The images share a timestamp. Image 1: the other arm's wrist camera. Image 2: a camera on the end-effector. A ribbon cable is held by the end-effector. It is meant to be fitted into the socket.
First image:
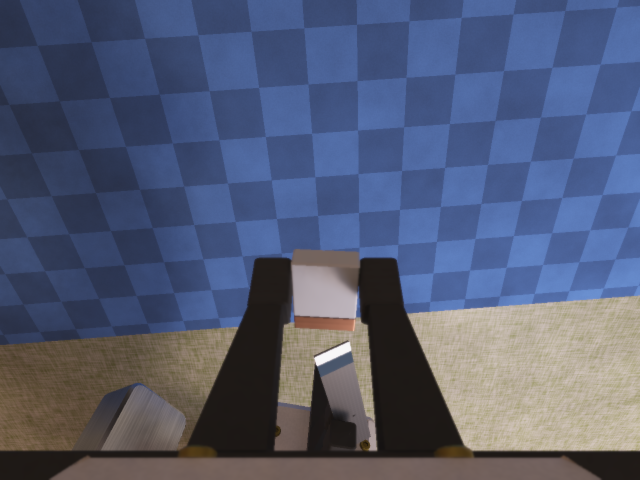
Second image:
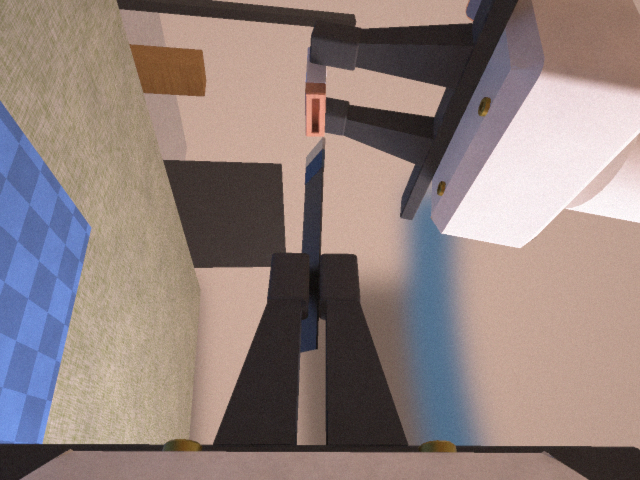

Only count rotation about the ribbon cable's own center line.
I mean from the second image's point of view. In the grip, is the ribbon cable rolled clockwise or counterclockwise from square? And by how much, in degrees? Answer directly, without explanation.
Clockwise, 25.3 degrees
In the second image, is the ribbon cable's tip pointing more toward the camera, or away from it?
Away
